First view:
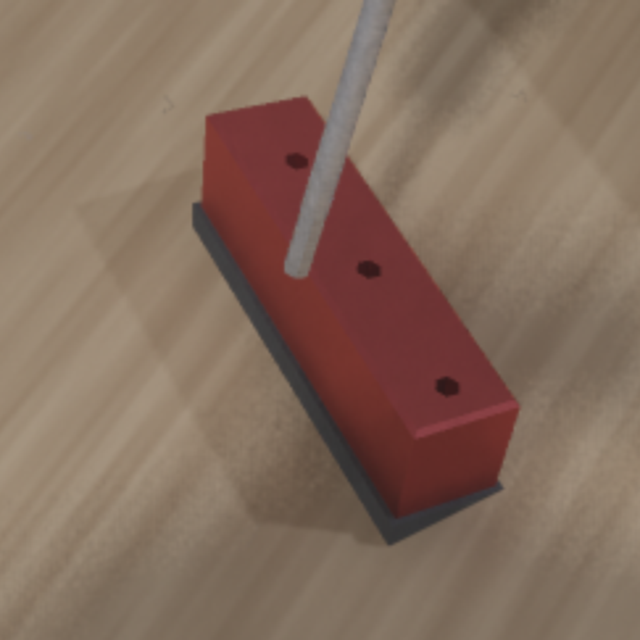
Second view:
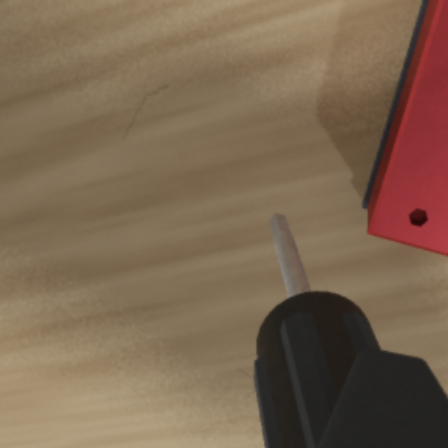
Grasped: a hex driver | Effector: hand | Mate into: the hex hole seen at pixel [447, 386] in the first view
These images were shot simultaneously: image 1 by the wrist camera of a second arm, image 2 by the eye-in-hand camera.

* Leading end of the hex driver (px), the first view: [295, 271]
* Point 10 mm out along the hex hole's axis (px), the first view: [458, 344]
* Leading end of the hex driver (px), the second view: [278, 221]
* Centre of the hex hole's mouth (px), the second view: [418, 217]
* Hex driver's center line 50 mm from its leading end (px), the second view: [314, 343]
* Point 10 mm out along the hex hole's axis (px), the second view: [420, 232]
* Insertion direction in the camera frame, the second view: [0.03, -0.47, 0.88]
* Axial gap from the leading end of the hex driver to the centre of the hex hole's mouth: 32.9 mm
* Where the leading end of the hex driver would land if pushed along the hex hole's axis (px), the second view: [292, 172]
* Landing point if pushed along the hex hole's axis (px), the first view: [276, 425]
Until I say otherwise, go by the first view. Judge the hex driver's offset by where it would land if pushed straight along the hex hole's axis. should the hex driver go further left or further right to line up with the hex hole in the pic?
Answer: further right
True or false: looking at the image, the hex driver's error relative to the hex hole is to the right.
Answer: False
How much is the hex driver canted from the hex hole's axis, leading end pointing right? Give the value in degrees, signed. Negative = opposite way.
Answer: -8
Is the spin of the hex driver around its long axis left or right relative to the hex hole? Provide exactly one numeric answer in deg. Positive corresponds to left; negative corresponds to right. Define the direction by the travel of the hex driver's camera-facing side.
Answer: -3
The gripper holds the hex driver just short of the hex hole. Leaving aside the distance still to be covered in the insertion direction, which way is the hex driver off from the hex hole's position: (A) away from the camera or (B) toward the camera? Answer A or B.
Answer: B
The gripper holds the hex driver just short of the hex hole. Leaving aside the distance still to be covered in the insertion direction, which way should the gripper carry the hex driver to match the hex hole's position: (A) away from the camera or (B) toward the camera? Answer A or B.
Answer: A
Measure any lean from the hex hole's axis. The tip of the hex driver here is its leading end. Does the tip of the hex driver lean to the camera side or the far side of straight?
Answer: It leans to the camera side, by 8°.
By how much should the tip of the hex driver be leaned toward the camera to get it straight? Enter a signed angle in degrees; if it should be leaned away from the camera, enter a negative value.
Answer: -8°
